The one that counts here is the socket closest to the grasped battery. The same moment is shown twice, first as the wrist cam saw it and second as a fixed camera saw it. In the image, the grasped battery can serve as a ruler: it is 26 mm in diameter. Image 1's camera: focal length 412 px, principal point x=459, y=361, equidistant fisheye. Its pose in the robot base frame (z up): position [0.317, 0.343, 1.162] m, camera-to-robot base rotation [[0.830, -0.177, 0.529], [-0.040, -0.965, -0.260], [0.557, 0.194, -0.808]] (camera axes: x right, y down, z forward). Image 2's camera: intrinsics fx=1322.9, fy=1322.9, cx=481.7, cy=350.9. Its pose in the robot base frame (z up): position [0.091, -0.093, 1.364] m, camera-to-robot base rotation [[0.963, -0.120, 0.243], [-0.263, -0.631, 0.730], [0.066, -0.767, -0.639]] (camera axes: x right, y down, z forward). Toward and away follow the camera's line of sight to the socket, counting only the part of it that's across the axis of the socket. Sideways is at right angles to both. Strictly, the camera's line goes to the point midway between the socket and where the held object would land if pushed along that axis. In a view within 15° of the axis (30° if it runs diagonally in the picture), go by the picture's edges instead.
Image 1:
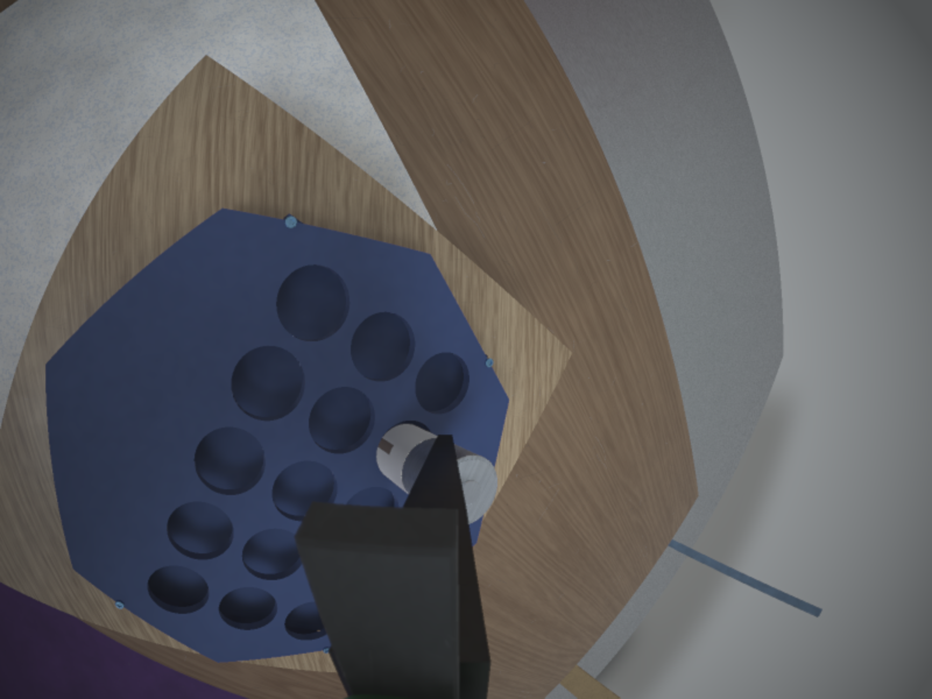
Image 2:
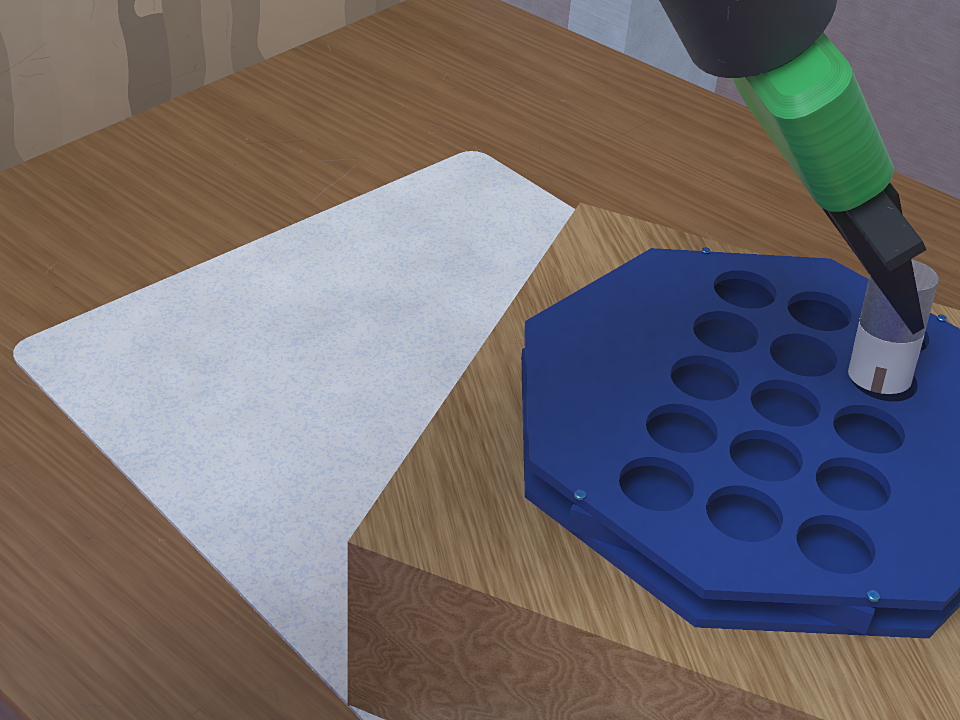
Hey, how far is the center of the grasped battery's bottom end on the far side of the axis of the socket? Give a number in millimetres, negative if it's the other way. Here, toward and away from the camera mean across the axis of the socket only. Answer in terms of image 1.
-1

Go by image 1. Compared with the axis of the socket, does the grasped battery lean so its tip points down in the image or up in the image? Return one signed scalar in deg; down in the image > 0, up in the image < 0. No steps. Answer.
+4

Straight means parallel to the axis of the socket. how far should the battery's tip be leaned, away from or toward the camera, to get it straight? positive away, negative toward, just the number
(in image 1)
-5°

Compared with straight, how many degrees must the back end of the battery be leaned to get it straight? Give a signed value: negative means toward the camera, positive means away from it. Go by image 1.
+5°
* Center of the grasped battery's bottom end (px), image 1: x=403, y=452
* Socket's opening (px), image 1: x=406, y=450
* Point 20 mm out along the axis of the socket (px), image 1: x=428, y=468
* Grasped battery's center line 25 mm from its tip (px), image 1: x=431, y=470
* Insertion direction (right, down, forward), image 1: [-0.56, -0.19, 0.81]
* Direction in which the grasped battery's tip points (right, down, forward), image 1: [-0.55, -0.08, 0.83]
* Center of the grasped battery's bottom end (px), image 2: x=879, y=376
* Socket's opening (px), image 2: x=883, y=378
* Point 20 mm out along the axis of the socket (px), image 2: x=895, y=341
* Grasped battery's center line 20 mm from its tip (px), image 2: x=889, y=336
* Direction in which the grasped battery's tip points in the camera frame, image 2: [-0.03, 0.83, 0.55]
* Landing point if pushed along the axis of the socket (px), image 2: x=878, y=379
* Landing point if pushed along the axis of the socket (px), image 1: x=402, y=451
